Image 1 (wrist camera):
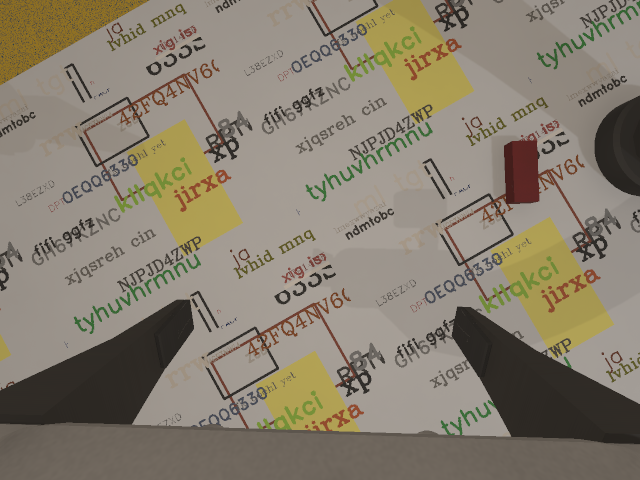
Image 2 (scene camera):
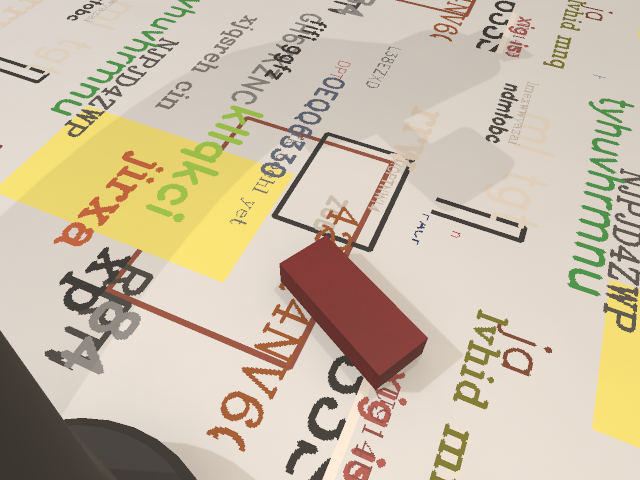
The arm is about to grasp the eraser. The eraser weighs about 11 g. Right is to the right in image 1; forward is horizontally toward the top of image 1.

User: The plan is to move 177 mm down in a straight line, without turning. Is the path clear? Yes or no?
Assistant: No
